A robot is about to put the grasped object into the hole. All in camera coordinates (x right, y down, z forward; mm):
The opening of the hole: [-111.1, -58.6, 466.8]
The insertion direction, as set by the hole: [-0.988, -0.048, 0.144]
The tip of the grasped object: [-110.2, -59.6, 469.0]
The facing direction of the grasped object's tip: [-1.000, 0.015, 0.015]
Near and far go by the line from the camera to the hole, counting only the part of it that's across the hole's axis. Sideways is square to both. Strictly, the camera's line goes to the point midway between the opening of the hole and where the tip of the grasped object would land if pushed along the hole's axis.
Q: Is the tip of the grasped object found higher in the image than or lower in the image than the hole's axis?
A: Higher
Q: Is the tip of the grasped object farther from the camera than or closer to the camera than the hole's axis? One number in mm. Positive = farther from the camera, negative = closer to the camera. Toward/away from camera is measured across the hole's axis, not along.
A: 2.5
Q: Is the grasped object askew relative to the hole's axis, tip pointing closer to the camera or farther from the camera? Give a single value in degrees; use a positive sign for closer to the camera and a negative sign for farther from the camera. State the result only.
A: 7.8
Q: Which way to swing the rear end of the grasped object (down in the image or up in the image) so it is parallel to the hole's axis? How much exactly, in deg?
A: 2.7° down
